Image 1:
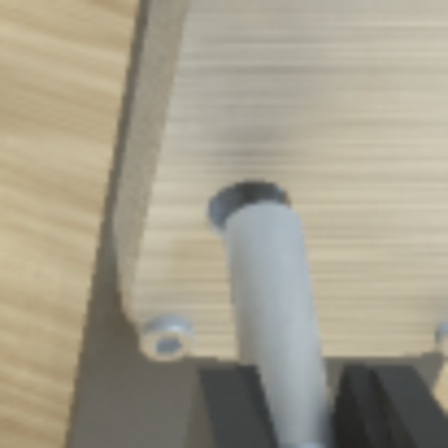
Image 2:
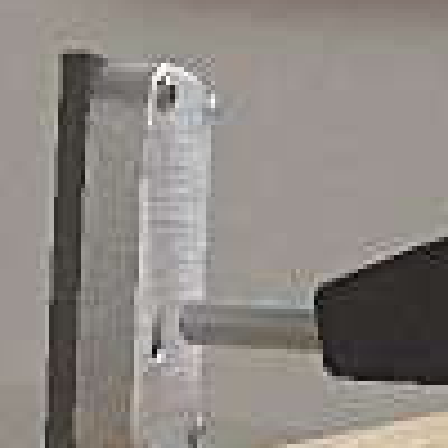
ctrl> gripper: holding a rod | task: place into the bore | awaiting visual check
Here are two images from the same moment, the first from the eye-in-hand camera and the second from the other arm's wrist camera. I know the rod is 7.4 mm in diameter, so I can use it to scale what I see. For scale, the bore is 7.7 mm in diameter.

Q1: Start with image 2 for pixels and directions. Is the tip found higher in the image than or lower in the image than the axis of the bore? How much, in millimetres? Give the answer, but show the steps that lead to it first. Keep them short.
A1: Tip at [184, 321], bore at [158, 337]
Gap along the axis ≈ 4.2 mm
Pushed straight in, it lands at [159, 319]
Its miss has a component of 18.3 px up in the image
Scale that way ≈ 6.14 px/mm
Offset = 18.3 / 6.14 = 3.0 mm
Answer: Higher, 3.0 mm
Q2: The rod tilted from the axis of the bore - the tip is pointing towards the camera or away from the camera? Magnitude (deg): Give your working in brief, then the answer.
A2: If it were straight, the rod would be seen about 77° from end-on
It's seen about 74° from end-on
Its rear end leans 77 - 74 = 3° towards the camera, so its tip points away from the camera
Answer: Away, 3°
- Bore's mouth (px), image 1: [246, 210]
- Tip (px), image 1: [261, 222]
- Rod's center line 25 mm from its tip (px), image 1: [290, 434]
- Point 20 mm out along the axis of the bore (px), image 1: [277, 372]
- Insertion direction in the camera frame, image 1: [-0.02, -0.81, 0.58]
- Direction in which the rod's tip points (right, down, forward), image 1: [0.02, -0.81, 0.59]
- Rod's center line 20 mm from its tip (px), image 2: [306, 328]
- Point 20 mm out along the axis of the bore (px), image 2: [280, 345]
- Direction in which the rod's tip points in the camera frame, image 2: [-0.96, -0.03, 0.28]
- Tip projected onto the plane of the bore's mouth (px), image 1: [254, 190]
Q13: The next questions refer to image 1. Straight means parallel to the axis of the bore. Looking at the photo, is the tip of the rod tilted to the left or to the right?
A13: To the right.
